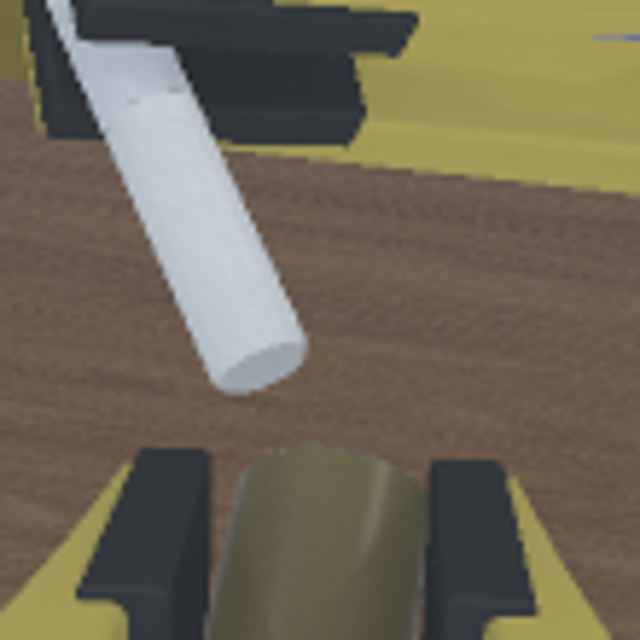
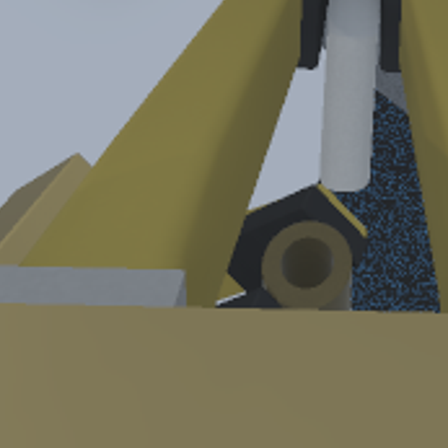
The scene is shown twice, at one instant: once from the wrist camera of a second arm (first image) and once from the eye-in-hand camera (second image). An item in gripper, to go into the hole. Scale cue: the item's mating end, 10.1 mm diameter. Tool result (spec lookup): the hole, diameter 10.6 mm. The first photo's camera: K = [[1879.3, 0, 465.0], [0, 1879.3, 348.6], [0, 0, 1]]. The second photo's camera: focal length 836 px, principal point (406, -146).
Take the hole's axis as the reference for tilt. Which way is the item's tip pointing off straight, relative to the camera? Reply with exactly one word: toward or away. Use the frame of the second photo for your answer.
toward
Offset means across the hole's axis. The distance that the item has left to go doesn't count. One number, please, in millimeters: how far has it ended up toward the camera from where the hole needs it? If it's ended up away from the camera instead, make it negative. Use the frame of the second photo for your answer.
-8 mm
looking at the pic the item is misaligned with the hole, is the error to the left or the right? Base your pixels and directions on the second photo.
to the right
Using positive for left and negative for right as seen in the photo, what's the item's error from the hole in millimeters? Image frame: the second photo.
-7 mm
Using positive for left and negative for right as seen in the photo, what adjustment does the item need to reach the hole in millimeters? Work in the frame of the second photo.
+7 mm
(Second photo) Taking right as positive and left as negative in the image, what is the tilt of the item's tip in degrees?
-3°
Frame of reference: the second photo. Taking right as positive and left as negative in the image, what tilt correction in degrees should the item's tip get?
3°
